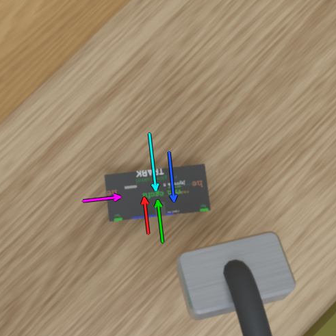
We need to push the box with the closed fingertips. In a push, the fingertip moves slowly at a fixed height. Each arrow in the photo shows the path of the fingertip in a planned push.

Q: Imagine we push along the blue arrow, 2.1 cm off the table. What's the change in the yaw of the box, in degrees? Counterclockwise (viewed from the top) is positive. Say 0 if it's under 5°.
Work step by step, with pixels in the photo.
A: The push goes from (169, 152) to (173, 200).
In the photo, it goes mostly down.
The center of mass is at (156, 193).
The push's line passes right of the center of mass.
Pushing down, right of the center of mass, turns it clockwise.
Answer: -35
